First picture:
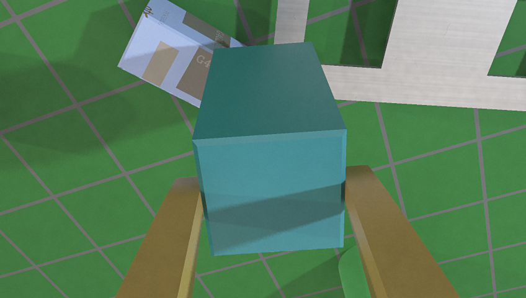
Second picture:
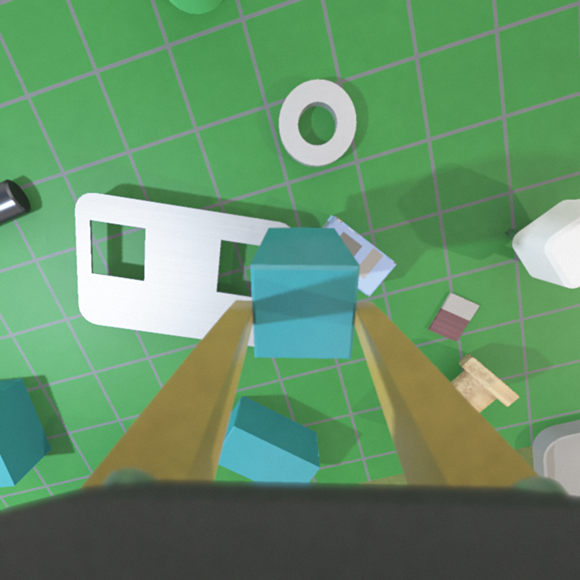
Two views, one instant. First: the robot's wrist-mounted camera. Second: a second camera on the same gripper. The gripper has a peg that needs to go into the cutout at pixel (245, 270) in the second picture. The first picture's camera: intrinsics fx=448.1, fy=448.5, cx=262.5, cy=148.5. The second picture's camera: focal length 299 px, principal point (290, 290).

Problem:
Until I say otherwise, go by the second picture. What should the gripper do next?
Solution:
Tilt the peg's tail end 6° up in the image, pivoting on its tip. Twist it 8° clockwise, as seen from its tail end. Shift the peg 36.3 mm left and 12.5 mm down in the image. Then guide it straight in.
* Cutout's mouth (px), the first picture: (348, 26)
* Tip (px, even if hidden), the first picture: (265, 89)
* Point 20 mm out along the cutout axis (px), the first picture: (357, 45)
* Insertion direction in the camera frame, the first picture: [-0.02, -0.58, 0.81]
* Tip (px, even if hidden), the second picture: (300, 258)
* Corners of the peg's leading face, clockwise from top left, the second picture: (271, 229), (331, 229), (328, 286), (272, 285)
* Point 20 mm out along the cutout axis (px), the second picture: (240, 277)
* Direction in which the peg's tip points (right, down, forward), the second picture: [0.02, -0.37, 0.93]
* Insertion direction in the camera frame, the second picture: [0.01, -0.27, 0.96]
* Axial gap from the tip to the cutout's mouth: 26.6 mm
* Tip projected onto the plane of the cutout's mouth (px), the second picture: (299, 251)
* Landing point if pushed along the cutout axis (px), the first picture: (264, 60)
